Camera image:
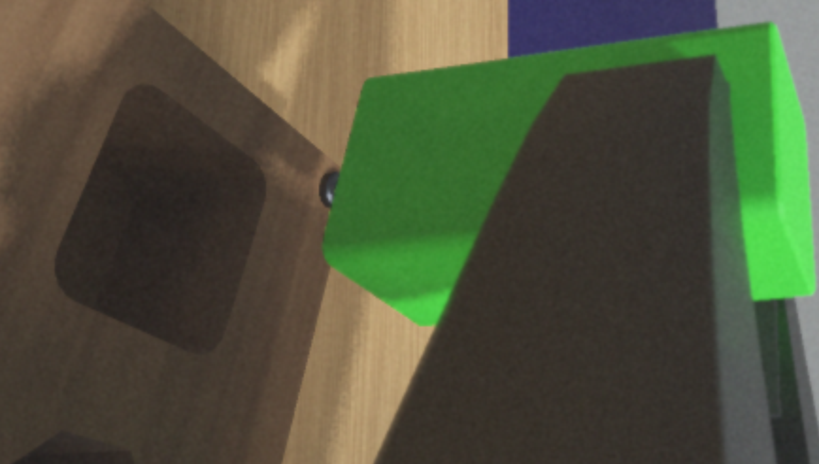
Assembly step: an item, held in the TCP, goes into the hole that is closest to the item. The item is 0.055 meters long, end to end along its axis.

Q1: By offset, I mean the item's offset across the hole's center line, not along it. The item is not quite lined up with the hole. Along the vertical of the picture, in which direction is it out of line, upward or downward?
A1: Downward
